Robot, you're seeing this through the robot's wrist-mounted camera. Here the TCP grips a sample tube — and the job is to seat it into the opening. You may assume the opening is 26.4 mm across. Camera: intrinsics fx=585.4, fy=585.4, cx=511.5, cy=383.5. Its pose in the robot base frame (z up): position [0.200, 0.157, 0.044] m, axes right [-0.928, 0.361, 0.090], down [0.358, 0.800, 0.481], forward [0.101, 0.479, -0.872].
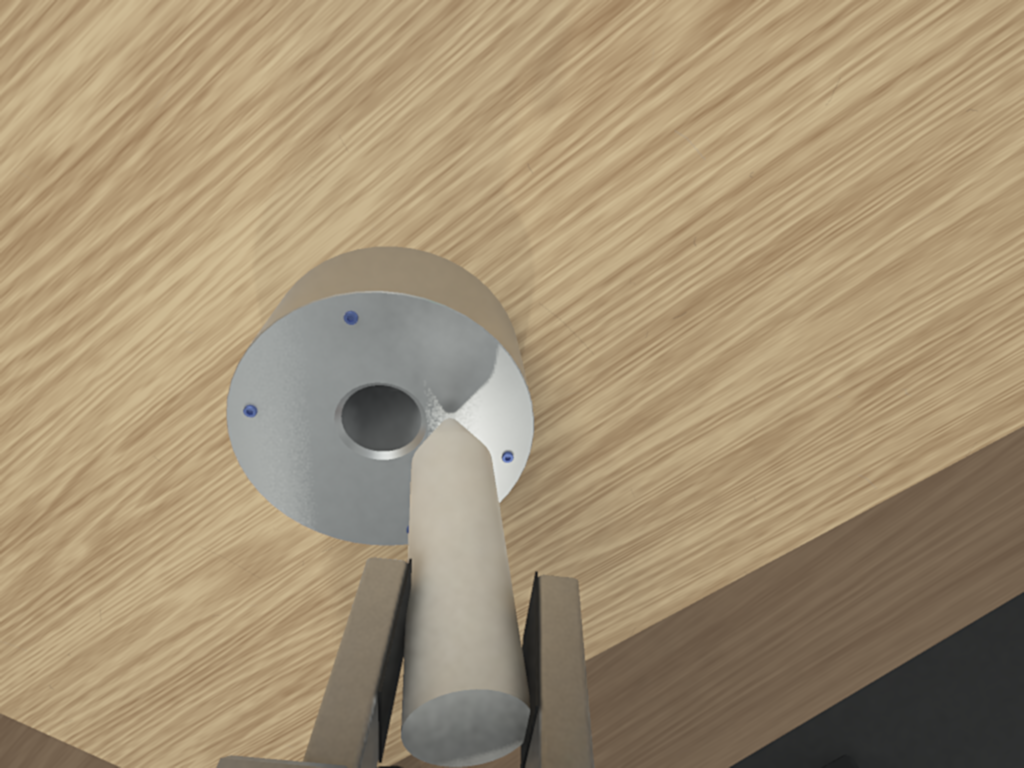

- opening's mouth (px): (381, 422)
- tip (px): (450, 425)
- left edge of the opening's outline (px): (340, 419)
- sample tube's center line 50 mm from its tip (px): (456, 535)
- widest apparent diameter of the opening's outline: 81 px
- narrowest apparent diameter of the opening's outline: 66 px
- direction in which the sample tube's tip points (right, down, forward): [-0.12, -0.49, 0.86]
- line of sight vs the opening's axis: 33°
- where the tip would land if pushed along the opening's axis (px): (450, 416)

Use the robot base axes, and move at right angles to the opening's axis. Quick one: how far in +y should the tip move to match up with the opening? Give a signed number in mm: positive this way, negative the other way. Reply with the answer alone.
-7

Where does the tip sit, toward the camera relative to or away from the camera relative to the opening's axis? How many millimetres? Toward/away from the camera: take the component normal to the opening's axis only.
toward, 5 mm

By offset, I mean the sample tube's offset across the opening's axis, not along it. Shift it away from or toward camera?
Away

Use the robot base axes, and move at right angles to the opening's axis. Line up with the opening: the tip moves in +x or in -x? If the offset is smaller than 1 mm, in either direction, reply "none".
+x

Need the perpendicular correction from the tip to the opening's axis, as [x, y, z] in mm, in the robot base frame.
[21.7, -7.3, 0.0]

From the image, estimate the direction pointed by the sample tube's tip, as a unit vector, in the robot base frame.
[0.03, -0.03, -1.00]
